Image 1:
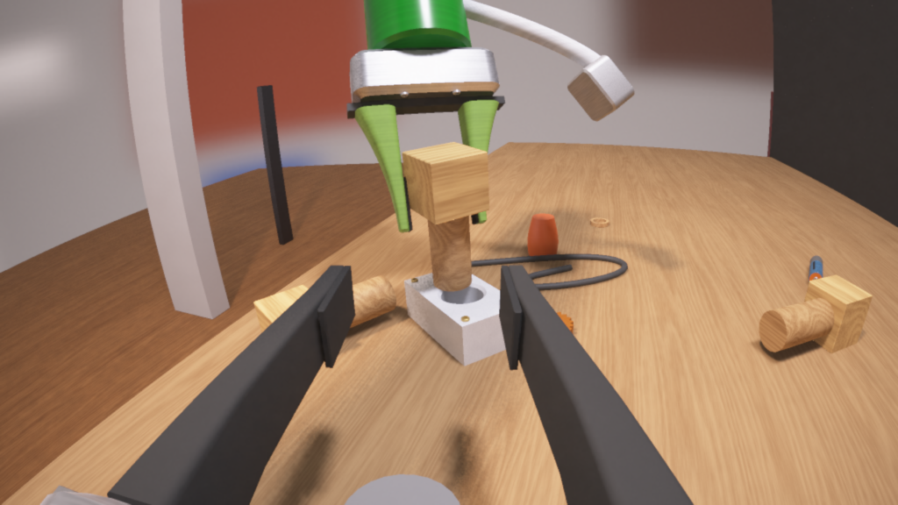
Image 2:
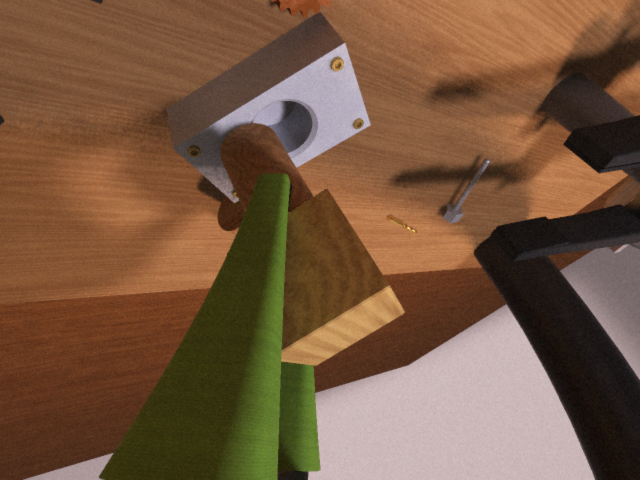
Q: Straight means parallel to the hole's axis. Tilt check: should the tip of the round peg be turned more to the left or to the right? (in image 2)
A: right

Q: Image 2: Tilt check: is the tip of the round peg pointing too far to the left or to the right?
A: left

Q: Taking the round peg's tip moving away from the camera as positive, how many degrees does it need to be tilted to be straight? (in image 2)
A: 2°

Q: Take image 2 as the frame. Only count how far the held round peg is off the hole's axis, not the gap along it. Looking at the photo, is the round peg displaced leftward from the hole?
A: Yes

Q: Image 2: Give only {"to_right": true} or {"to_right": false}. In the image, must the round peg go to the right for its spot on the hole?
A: {"to_right": true}

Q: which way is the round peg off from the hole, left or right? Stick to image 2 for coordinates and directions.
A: left
